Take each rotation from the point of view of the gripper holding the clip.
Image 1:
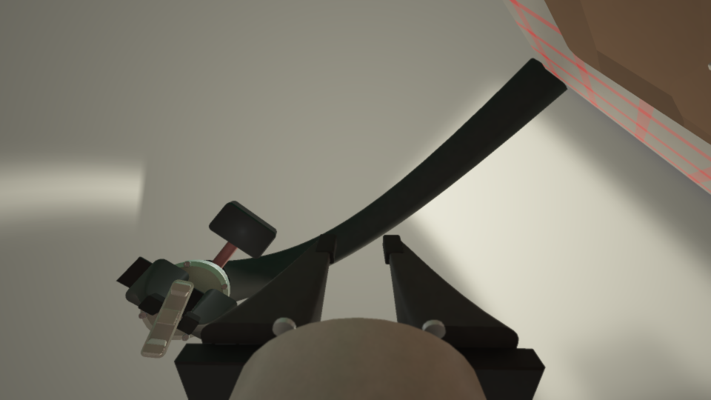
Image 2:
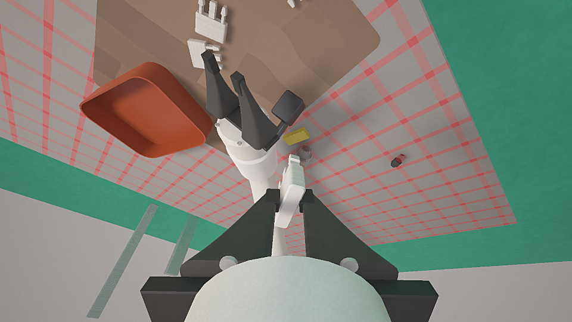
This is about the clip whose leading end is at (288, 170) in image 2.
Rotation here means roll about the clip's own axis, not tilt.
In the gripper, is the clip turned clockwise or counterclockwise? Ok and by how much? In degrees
Clockwise, 17.7°
